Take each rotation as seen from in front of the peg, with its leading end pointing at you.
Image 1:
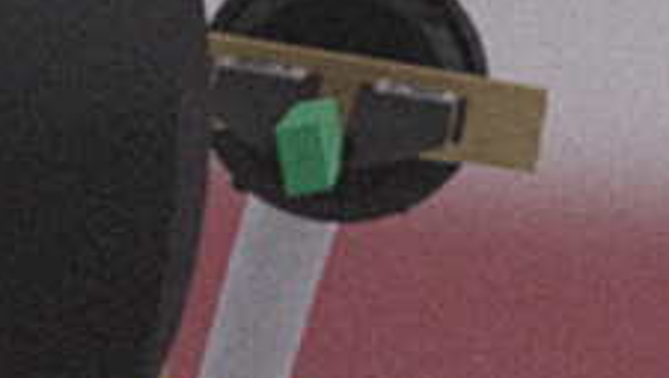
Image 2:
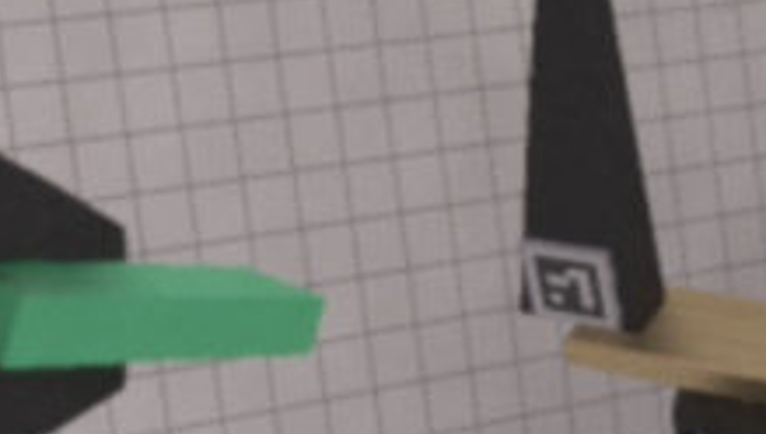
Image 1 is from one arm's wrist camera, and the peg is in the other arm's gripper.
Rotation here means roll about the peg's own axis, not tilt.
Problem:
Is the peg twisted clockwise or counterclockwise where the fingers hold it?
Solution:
Counterclockwise

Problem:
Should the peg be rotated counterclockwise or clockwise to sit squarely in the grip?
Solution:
Clockwise
